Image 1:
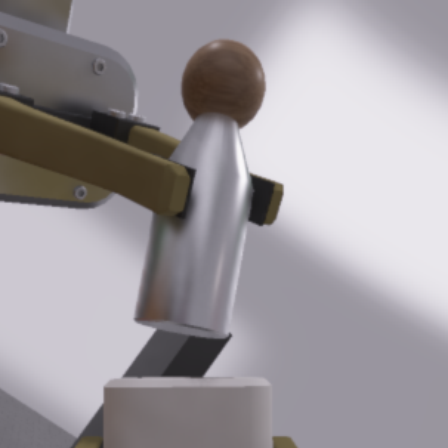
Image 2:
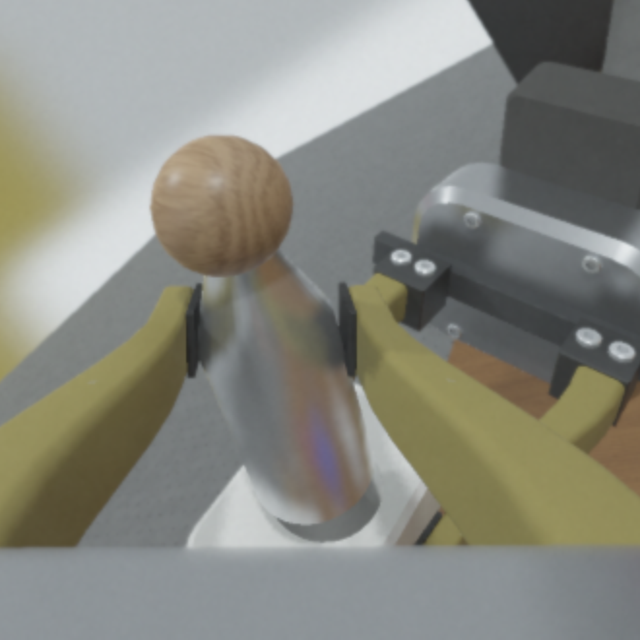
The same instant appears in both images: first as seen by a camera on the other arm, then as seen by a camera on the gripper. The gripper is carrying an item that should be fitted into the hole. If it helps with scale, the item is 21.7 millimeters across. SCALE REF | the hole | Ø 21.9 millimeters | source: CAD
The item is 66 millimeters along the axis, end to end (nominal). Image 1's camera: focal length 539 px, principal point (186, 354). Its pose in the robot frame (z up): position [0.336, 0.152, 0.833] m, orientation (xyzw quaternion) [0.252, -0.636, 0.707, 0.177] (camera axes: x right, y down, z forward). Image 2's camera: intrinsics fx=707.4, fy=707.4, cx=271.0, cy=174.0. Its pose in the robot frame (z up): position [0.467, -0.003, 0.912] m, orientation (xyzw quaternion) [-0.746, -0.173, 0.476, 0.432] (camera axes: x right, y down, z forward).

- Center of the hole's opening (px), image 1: (184, 377)
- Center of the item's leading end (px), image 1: (180, 329)
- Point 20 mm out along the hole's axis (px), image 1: (184, 286)
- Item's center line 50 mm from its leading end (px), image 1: (218, 115)
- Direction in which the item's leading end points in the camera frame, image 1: [-0.17, 0.98, -0.04]
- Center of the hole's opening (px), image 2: (323, 483)
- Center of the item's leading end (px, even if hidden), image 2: (313, 467)
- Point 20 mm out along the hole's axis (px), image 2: (316, 420)
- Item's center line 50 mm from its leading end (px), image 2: (235, 243)
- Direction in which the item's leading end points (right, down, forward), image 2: [0.25, 0.84, 0.49]
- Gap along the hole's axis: 10.7 mm
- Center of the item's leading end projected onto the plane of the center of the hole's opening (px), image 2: (317, 499)
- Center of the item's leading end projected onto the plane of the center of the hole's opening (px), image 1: (180, 377)

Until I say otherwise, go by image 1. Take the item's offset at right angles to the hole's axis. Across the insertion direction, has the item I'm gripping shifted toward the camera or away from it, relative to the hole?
It has shifted away from the camera.

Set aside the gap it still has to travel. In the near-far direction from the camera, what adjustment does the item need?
Move it nearer the camera.

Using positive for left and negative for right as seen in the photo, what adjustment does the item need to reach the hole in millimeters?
-0.9 mm

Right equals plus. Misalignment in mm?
-0.9 mm

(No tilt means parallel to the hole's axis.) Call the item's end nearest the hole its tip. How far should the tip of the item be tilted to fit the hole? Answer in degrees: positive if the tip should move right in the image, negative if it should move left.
+10°

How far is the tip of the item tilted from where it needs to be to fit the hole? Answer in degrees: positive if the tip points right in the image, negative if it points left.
-10°
